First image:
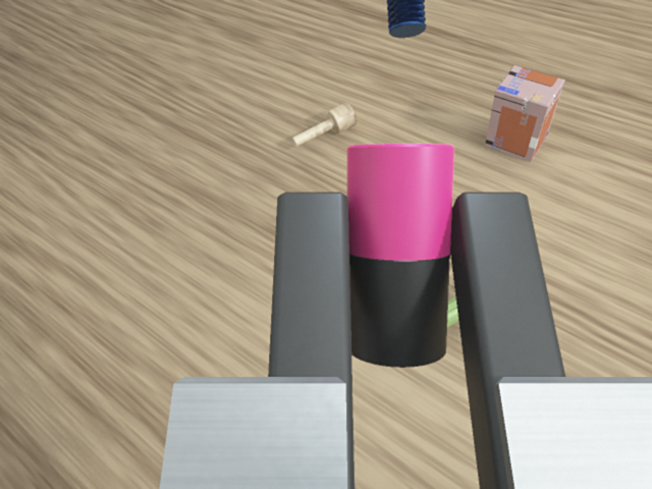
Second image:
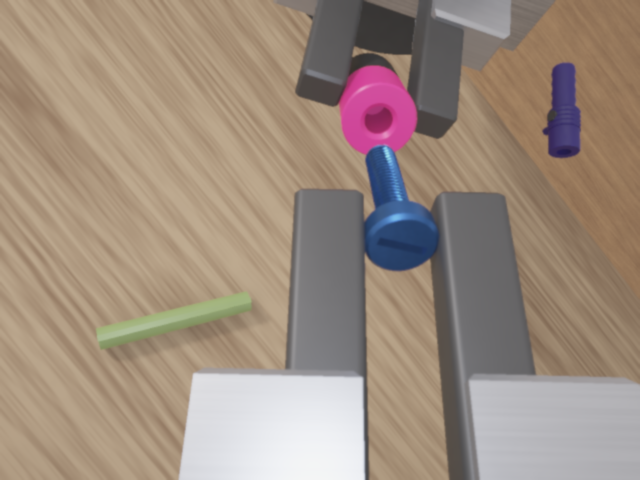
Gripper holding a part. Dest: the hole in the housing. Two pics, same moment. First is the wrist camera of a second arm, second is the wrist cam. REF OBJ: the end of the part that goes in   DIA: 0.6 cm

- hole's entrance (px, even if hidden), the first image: (400,145)
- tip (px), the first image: (407,31)
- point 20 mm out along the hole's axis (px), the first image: (403,11)
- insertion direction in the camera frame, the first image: [0.00, 0.99, 0.16]
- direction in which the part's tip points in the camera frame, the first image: [0.07, 1.00, 0.03]
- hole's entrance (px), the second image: (379,121)
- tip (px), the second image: (380,157)
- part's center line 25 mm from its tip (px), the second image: (400,239)
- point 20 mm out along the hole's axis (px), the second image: (389,155)
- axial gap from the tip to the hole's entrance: 18 mm
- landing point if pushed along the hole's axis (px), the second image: (372,127)
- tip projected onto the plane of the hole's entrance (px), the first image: (404,145)
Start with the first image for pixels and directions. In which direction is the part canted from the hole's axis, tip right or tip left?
right
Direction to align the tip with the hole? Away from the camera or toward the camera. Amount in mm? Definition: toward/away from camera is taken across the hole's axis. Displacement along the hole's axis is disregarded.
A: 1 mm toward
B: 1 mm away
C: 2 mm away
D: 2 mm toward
D
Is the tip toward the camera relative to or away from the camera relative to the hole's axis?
away
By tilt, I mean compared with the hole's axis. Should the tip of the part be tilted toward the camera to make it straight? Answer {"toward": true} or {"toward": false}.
{"toward": false}
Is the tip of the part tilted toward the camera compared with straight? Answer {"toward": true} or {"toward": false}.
{"toward": true}
